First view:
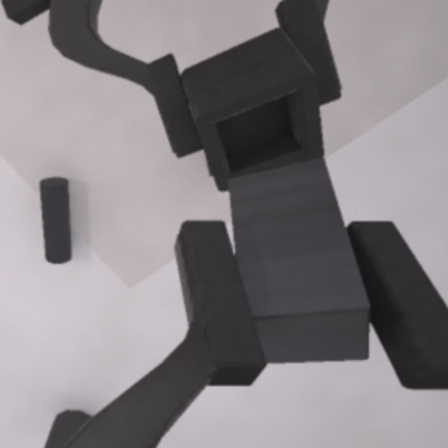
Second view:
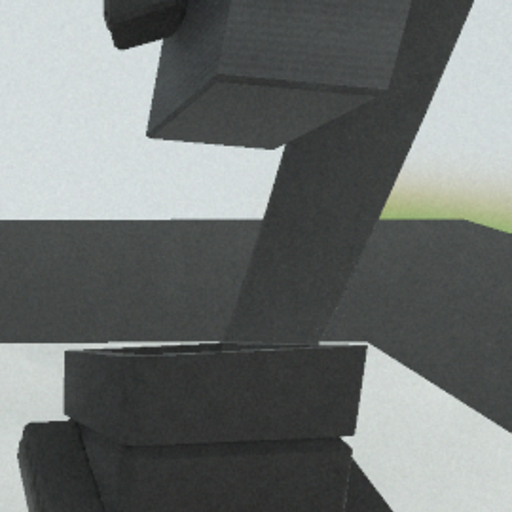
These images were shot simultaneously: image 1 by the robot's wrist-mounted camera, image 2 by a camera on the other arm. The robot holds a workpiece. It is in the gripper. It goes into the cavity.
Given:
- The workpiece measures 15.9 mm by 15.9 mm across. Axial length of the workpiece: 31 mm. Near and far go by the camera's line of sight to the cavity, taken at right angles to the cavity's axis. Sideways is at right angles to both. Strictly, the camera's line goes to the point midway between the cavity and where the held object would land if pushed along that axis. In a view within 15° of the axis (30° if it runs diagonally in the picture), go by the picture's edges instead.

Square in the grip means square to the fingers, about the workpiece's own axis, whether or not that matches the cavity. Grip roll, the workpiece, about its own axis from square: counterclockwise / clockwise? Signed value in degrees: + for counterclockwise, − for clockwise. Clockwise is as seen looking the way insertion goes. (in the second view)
26
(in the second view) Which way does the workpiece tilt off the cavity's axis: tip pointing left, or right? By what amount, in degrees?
Left, 7 deg
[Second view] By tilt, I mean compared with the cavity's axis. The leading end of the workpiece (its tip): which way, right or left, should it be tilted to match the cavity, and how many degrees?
Right, 7°
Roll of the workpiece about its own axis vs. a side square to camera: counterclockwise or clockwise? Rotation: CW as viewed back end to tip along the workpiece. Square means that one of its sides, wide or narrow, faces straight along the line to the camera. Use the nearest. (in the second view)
Counterclockwise
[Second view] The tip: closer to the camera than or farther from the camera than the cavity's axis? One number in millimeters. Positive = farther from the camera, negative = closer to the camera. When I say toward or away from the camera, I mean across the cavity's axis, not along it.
-3.7
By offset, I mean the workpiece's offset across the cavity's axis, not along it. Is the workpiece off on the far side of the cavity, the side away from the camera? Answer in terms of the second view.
No
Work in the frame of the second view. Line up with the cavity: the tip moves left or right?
Left
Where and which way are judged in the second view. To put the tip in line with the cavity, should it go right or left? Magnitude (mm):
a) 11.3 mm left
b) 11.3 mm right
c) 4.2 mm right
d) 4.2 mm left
d
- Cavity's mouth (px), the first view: (261,139)
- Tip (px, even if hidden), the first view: (279,196)
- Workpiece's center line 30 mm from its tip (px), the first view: (306,337)
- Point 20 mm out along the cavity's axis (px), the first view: (287,197)
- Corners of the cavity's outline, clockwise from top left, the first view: (216,126), (295,95), (303,152), (232,176)
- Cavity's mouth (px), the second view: (189,348)
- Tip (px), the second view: (249,120)
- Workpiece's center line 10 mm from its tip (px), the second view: (272,12)
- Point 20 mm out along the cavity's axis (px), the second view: (201,177)
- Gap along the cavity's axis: 24.1 mm
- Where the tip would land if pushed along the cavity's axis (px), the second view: (229,348)
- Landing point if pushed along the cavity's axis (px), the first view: (248,125)
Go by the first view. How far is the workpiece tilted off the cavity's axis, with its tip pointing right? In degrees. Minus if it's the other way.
8
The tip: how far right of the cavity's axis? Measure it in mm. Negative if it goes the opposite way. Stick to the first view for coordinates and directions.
-1.3
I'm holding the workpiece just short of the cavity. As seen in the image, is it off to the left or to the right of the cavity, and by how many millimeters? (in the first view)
To the left, 1.3 mm
